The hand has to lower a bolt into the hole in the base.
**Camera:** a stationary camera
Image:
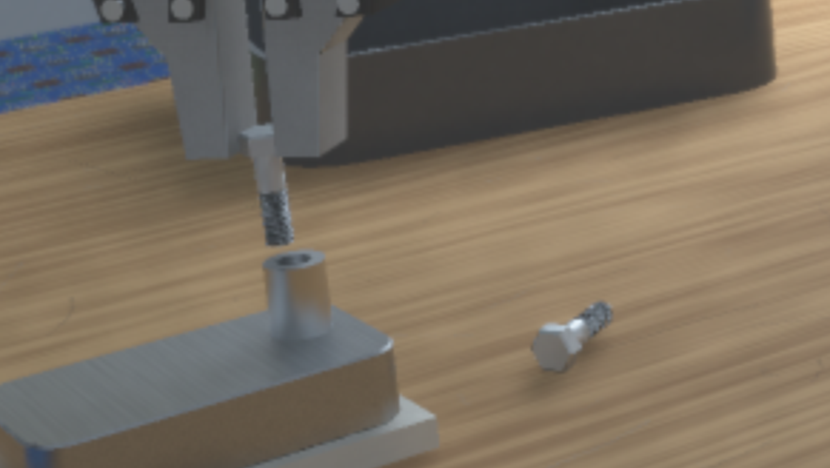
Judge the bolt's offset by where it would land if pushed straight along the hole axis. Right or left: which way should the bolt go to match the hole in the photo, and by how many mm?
Right, 2 mm
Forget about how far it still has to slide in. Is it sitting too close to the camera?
No
